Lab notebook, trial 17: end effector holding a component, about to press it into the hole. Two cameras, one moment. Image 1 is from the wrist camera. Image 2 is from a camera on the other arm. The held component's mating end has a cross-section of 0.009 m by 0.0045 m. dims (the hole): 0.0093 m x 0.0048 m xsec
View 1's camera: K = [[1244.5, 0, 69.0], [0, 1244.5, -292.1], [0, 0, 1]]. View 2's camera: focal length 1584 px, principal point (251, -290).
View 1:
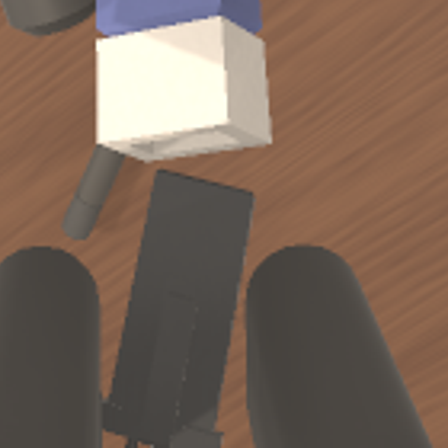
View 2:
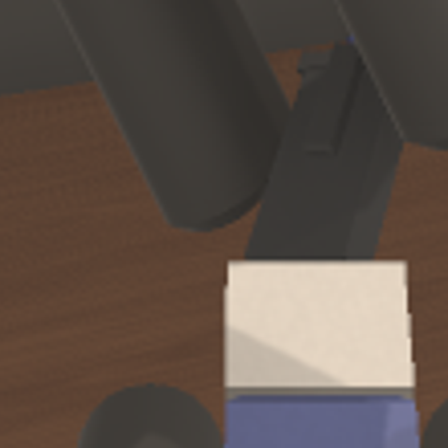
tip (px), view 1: (206, 181)
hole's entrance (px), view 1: (184, 143)
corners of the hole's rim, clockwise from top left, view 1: (128, 144), (218, 131), (242, 142), (153, 155)
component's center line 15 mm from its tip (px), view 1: (172, 361)
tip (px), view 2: (302, 276)
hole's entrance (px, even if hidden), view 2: (314, 294)
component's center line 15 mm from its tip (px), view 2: (347, 124)
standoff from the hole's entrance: 3.0 mm
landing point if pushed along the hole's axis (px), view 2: (303, 311)
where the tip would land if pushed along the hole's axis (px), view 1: (204, 147)

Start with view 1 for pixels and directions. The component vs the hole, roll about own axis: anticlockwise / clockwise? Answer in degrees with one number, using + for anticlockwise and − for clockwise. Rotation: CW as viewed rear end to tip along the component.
-25

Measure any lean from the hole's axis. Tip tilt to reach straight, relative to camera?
7° away from the camera.

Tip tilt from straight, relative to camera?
7° toward the camera.

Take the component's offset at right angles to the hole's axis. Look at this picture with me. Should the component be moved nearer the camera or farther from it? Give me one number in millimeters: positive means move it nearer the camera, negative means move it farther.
+1.9 mm

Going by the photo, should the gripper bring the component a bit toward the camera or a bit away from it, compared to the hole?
A bit toward the camera, 1.9 mm.

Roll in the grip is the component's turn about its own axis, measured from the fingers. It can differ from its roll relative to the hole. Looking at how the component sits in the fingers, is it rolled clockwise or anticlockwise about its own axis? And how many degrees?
anticlockwise, 7 degrees

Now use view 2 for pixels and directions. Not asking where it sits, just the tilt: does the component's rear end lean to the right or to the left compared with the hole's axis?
right

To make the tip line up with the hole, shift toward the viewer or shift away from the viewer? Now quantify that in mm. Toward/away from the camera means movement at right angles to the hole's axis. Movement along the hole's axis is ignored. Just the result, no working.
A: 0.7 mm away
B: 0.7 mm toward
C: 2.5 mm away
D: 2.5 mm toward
D
